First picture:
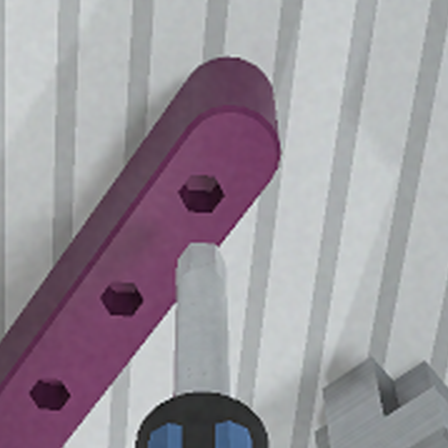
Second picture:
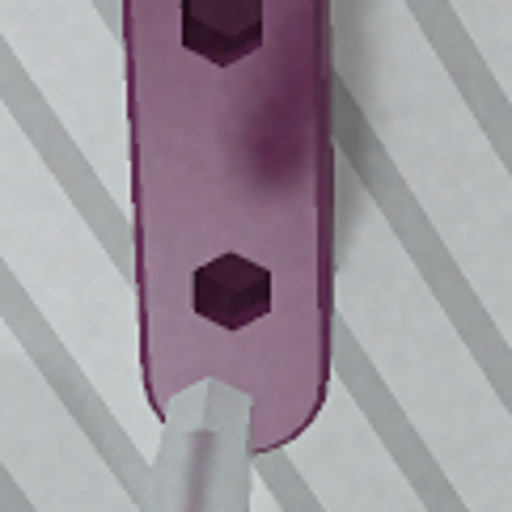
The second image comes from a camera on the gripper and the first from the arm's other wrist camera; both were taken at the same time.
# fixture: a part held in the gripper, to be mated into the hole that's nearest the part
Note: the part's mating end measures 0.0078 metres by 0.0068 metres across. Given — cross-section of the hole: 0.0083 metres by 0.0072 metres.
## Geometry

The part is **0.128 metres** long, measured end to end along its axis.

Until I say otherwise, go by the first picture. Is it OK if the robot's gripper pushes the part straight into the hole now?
Yes. It's lined up and straight, so slide it straight in.
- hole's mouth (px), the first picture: [201, 194]
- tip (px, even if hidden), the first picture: [201, 260]
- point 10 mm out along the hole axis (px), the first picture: [201, 218]
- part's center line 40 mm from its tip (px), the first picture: [201, 398]
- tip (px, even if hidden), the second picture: [211, 416]
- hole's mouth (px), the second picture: [231, 291]
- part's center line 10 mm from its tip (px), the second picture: [202, 474]
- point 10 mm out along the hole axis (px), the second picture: [224, 337]
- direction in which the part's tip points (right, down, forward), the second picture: [-0.02, -0.35, 0.94]
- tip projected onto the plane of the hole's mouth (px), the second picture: [231, 291]
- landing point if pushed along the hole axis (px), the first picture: [201, 194]
